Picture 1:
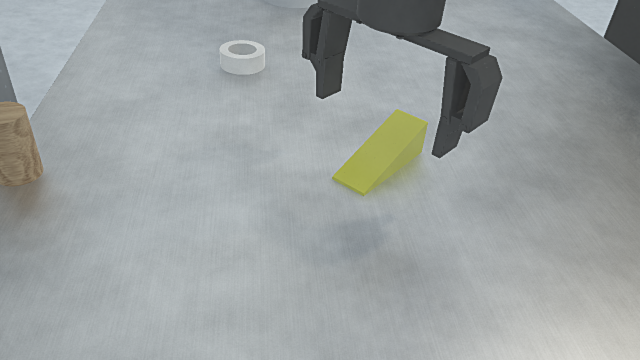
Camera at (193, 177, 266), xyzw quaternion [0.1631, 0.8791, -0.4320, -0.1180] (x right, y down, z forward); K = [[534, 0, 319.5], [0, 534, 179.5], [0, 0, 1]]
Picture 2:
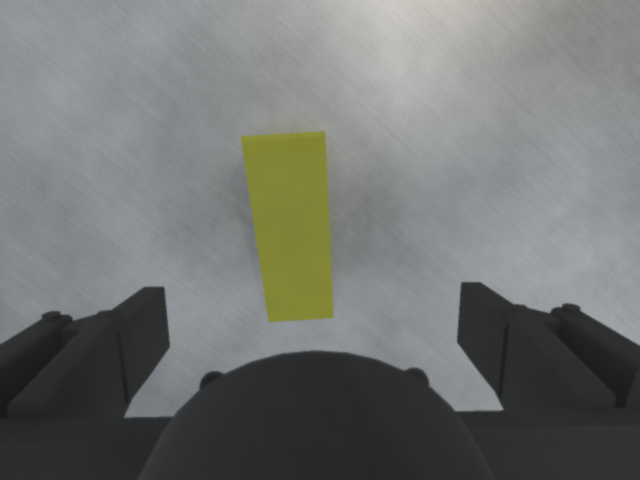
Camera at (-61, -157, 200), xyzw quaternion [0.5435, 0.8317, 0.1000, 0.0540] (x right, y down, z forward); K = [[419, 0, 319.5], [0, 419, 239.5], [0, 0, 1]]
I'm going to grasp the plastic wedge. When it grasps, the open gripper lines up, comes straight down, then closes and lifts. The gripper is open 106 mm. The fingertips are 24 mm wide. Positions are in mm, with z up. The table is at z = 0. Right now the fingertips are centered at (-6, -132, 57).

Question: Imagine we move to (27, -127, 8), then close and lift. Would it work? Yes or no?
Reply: No

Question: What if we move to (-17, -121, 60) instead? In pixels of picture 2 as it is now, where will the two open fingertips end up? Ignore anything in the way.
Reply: (205, 304) and (504, 299)

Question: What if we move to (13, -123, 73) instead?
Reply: (158, 394) and (472, 388)

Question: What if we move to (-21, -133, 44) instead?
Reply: (190, 267) and (462, 264)

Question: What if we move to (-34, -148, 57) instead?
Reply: (148, 229) and (454, 225)
